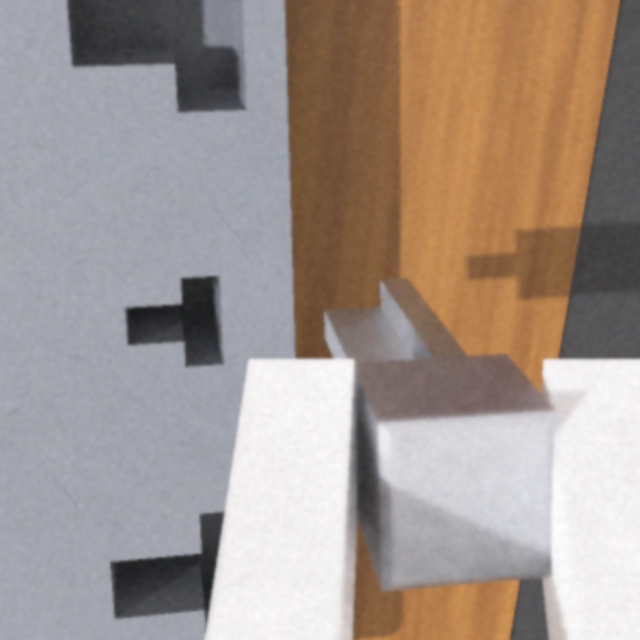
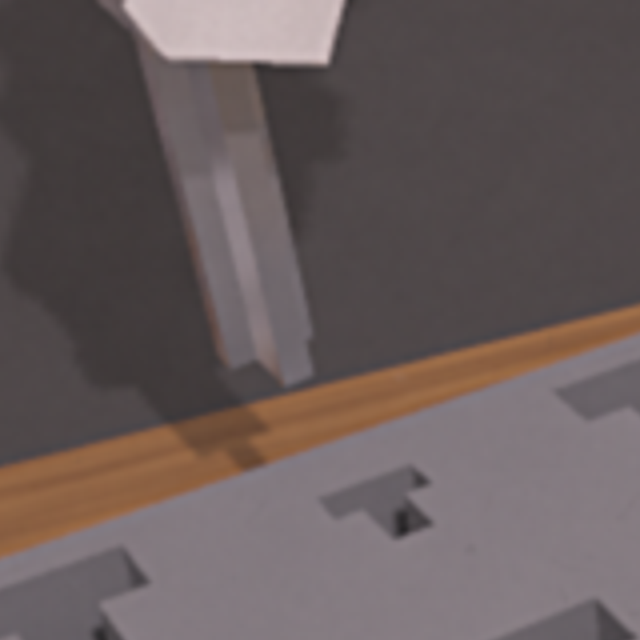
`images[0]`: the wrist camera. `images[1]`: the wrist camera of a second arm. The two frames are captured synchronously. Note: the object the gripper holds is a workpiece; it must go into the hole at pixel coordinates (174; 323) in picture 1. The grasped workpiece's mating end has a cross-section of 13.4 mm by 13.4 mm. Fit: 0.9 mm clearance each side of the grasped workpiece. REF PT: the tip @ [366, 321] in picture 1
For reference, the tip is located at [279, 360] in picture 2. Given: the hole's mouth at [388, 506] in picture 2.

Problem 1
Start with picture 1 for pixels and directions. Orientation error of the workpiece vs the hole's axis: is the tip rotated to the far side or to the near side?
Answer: Far side
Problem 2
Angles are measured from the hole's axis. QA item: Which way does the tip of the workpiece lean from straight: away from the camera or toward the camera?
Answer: The tip leans 4° away from the camera.
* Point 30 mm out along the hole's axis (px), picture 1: [181, 389]
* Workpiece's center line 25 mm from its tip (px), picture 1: [390, 364]
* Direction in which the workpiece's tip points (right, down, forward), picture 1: [-0.17, -0.23, 0.96]
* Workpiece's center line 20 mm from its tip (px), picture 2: [251, 243]
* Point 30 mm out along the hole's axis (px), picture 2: [364, 321]
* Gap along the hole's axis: 9.5 mm
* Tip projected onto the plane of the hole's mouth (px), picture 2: [288, 414]
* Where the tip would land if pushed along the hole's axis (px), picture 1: [357, 303]
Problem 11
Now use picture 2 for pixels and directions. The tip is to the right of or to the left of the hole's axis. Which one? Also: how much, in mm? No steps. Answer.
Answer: Left, 12.3 mm
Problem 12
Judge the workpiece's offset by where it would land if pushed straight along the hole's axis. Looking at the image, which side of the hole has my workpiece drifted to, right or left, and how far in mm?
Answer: Left, 12.3 mm
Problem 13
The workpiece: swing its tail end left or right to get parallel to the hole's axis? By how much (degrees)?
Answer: Right, 3 deg
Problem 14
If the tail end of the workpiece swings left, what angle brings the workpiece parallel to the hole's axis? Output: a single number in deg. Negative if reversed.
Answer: -3
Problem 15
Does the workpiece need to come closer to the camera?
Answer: Yes.
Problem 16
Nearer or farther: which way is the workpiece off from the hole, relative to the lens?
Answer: Farther
